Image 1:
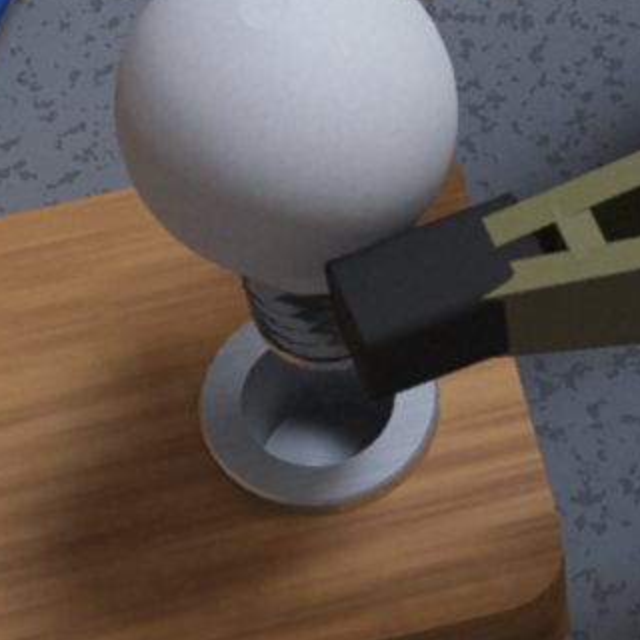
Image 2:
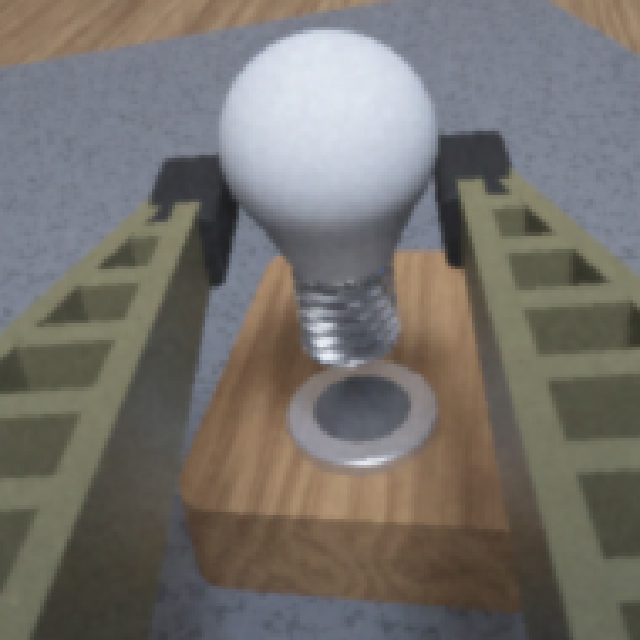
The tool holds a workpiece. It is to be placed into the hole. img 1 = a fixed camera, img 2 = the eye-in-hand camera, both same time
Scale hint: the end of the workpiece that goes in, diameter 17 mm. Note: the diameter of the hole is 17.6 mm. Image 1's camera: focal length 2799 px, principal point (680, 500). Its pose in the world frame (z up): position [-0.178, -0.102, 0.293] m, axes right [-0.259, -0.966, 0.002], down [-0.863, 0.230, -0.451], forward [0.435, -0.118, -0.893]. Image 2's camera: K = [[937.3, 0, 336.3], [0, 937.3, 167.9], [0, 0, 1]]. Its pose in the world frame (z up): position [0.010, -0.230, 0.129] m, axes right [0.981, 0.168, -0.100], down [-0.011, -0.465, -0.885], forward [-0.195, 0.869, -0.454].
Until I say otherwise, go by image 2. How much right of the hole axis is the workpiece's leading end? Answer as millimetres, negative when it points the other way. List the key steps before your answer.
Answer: Bottom at (351, 338), hole at (361, 407)
Gap along the axis ≈ 18.1 mm
Pushed straight in, it lands at (360, 420)
Its miss has a component of 2.7 px left
Scale that way ≈ 5.61 px/mm
Offset = 2.7 / 5.61 = 0.5 mm
Final answer: -0.5
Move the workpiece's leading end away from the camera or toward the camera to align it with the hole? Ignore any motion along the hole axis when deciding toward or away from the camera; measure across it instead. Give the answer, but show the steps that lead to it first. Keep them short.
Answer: Image 2: bottom at (351, 338), hole at (361, 407)
Image 1: bottom at (329, 307), hole at (318, 397)
Let g be the gap along the axis, d the offset away from image 2's camera, and s the offset to the right in image 2
s ≈ -0.5 mm
In image 2 it looks 11.3 mm out along the axis: 0.75 g + 0.66 d = 11.3
In image 1 it looks 3.4 mm across the axis (right is positive): -0.97 d - 0.23 s = 3.4
Solving: g = 18.0 mm, d = -3.4 mm
Final answer: away
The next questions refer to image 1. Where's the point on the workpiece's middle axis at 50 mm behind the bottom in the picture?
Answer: (270, 29)
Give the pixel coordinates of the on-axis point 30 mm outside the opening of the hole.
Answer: (285, 257)
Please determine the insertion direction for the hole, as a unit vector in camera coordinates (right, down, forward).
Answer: [0.00, 0.45, 0.89]
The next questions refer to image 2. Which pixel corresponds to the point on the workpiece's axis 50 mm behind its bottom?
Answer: (318, 58)
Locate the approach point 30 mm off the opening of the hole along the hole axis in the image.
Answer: (345, 267)
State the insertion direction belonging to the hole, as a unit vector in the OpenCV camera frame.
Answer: [0.10, 0.89, 0.45]
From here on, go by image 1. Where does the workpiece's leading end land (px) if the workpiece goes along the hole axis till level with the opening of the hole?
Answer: (347, 388)
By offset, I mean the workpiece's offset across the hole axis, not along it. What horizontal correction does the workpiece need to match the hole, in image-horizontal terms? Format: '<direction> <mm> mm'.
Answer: left 3.4 mm
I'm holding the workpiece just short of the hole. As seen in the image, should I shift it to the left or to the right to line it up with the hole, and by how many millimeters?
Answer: To the left, 3.4 mm
